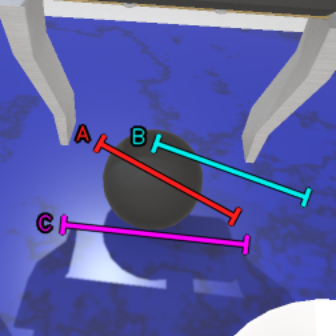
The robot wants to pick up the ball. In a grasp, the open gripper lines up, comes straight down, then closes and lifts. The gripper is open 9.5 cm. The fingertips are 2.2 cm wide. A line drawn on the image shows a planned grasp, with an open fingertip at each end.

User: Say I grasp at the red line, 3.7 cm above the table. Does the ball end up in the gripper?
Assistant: Yes.
